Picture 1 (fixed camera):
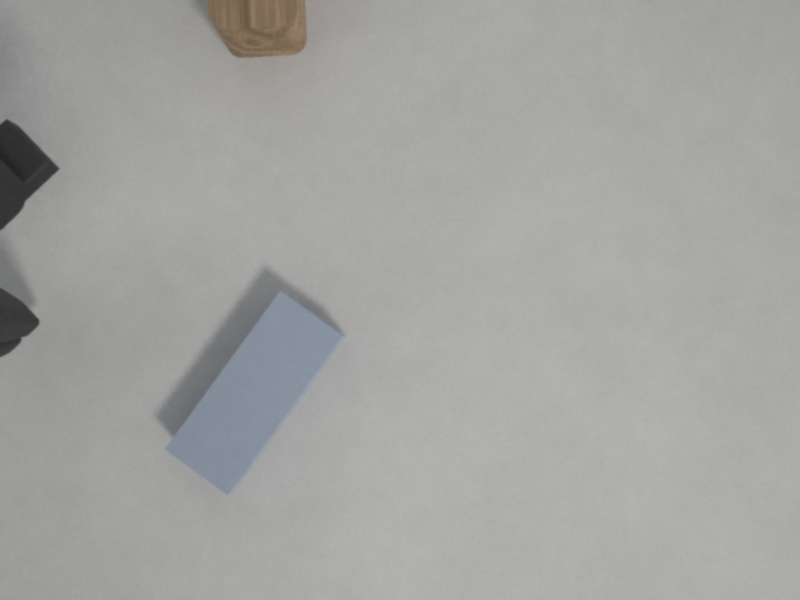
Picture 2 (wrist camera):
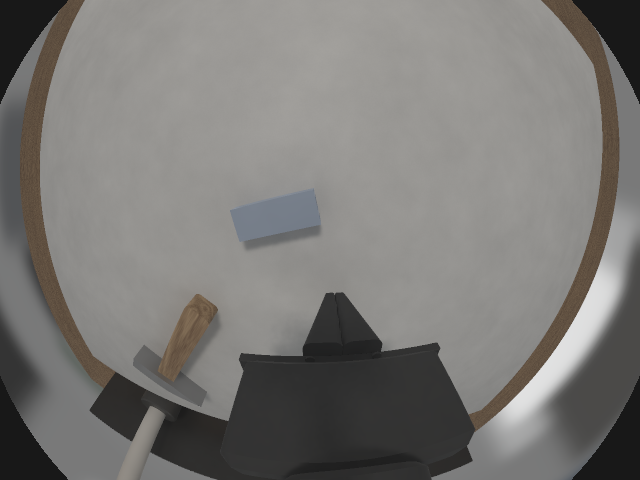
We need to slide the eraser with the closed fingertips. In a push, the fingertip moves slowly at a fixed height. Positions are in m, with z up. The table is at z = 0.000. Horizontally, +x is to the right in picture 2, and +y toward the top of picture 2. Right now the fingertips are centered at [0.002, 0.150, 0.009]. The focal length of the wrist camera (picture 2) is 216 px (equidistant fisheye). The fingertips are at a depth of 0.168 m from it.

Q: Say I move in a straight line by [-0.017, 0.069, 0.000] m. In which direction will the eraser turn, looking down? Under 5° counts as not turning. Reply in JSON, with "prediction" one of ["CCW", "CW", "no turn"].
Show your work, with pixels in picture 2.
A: The push goes from [334, 297] to [312, 211].
In picture 2, it goes mostly up.
The center of mass is at [275, 214].
The push's line passes right of the center of mass.
Pushing up, right of the center of mass, turns it counterclockwise.
Answer: {"prediction": "CCW"}

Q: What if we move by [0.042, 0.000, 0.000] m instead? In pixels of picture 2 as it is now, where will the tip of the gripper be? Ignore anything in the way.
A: [385, 295]
